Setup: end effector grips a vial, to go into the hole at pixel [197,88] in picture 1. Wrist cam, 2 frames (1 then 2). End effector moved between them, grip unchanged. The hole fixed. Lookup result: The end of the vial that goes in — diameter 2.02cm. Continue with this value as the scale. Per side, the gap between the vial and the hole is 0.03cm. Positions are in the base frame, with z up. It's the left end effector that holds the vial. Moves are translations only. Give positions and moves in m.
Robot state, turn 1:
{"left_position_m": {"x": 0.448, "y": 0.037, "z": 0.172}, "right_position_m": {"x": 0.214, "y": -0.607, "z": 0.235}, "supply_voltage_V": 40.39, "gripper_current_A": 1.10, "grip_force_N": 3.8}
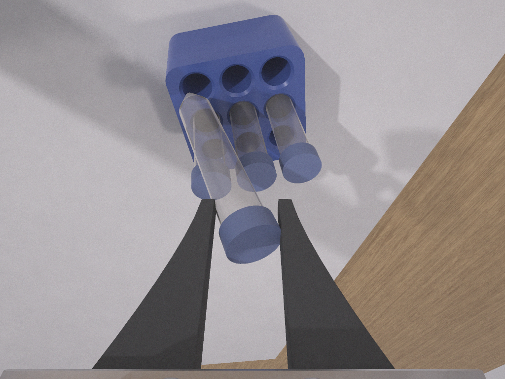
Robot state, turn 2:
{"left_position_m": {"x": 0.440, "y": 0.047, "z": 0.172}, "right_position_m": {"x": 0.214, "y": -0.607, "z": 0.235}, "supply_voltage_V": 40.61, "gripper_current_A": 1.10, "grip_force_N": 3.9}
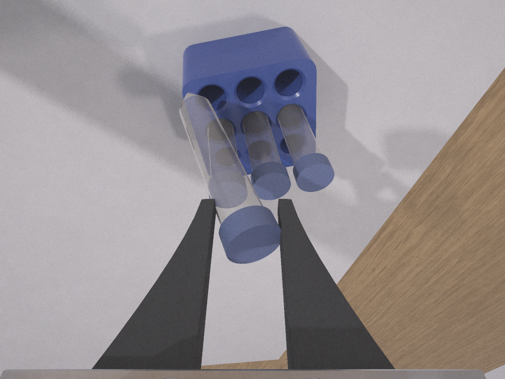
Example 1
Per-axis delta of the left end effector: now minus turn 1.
{"x": -0.008, "y": 0.010, "z": 0.000}
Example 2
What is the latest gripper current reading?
1.10 A
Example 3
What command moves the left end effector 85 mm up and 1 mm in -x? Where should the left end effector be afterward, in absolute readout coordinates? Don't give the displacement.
{"x": 0.439, "y": 0.047, "z": 0.257}
